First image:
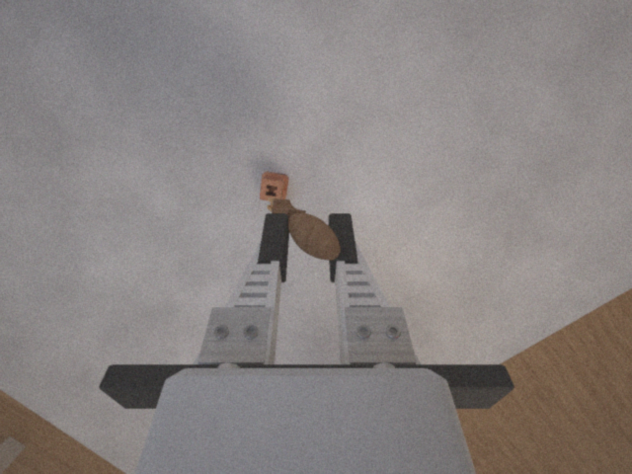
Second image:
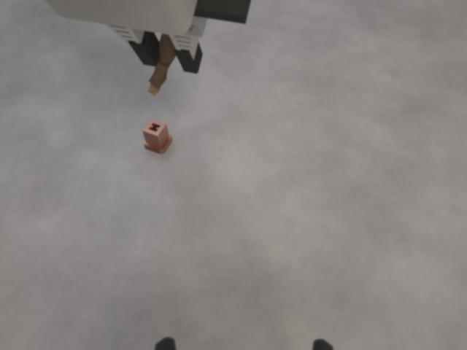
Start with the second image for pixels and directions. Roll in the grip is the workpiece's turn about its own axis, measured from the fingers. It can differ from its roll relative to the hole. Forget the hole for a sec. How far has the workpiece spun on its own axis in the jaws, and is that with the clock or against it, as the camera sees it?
10 degrees with the clock

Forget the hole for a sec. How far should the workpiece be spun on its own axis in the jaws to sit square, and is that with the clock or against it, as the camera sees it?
10 degrees against the clock

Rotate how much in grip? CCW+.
+10°

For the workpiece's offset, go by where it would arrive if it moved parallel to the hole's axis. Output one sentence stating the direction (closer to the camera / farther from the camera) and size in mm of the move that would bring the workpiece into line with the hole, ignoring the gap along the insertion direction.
Move it 1.9 mm farther from the camera.

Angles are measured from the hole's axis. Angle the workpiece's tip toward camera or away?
toward

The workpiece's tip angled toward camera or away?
away

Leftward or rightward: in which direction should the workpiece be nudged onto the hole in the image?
Leftward

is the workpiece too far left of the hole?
no

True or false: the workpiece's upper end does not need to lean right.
true

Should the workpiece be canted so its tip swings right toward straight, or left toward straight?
Right
